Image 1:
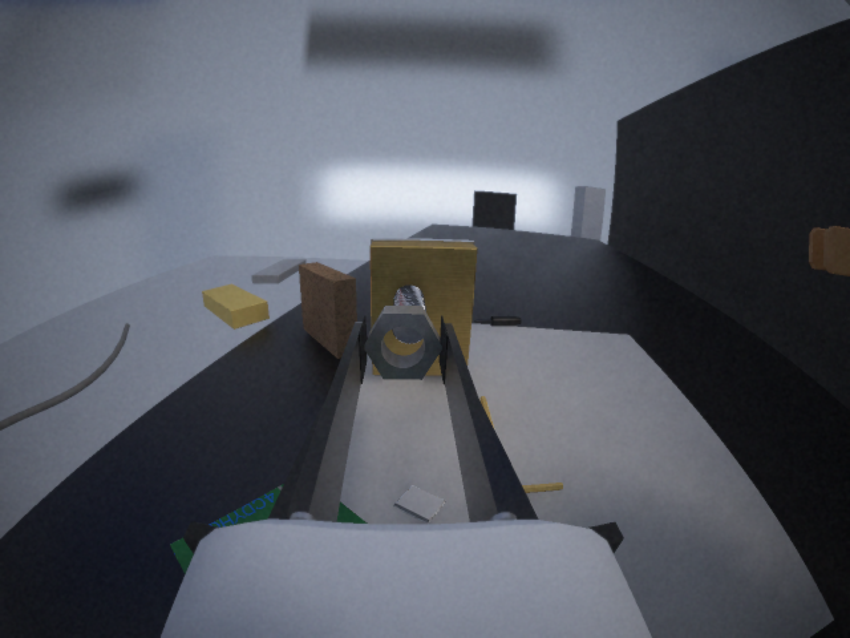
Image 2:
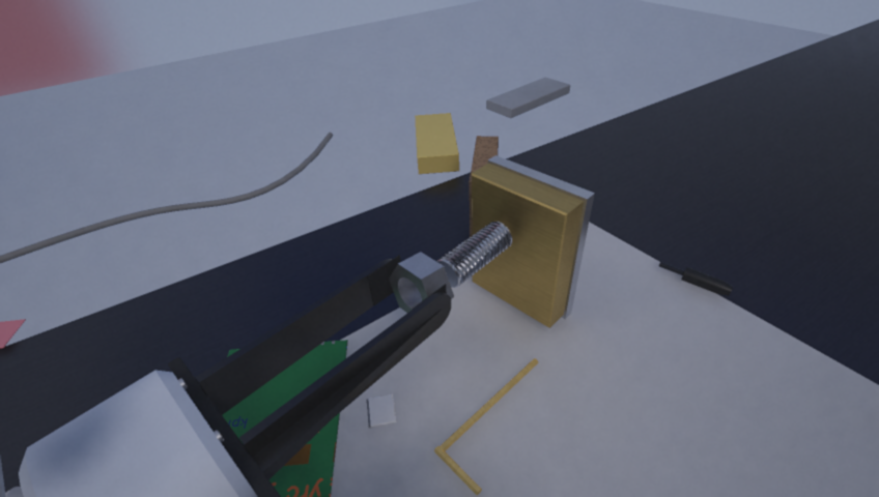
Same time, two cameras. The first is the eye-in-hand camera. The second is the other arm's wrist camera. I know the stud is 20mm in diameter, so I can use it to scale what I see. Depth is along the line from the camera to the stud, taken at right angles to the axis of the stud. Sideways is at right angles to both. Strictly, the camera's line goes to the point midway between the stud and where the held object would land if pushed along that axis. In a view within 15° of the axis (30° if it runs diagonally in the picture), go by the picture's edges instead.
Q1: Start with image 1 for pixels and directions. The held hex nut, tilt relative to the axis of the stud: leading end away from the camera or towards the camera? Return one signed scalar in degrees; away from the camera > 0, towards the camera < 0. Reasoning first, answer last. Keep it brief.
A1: If it were straight, the held hex nut would be seen about 24° from end-on
It's seen about 18° from end-on
Its rear end leans 24 - 18 = 6° towards the camera, so its leading end points away from the camera
=> 6

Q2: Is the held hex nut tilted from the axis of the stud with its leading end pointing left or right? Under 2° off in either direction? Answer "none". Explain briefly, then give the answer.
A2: Leading end at [403, 336]
10 mm back along its center line: [403, 342]
If it were straight, that would be at [403, 345]
The difference has a component of 0.3 px left
At about 2.09 px/mm, that's 0.3 / 2.09 = 0.1 mm
Its rear end leans asin(0.1 / 10) = 1° that way, so its leading end points right
=> none

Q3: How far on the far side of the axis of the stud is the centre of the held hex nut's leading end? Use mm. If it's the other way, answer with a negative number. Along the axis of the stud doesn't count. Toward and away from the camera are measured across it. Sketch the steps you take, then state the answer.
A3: Image 1: leading end at [403, 336], stud at [409, 327]
Image 2: leading end at [431, 281], stud at [446, 274]
Let g be the gap along the axis, d the offset away from image 1's camera, and s the offset to the right in image 1
s ≈ -3.3 mm
In image 1 it looks 4.3 mm out along the axis: 0.38 g + 0.92 d + 0.02 s = 4.3
In image 2 it looks 9.4 mm out along the axis: 0.86 g + 0.4 d - 0.33 s = 9.4
Solving: g = 9.2 mm, d = 0.9 mm
=> 0.9

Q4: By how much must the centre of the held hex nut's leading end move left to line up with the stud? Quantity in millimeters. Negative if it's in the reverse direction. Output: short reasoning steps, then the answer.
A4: Leading end at [403, 336], stud at [409, 327]
Gap along the axis ≈ 9.2 mm
Pushed straight on, it lands at [403, 329]
Its miss has a component of 6.3 px left
Scale that way ≈ 1.89 px/mm
Offset = 6.3 / 1.89 = 3.3 mm
=> -3.3
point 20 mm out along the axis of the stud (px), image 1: [410, 343]
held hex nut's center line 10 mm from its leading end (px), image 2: [419, 288]
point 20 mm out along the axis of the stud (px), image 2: [422, 292]
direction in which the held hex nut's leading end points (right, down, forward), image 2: [0.71, -0.39, 0.59]
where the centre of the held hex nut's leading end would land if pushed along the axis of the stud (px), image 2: [442, 272]

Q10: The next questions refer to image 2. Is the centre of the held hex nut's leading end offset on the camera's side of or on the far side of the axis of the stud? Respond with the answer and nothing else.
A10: far side
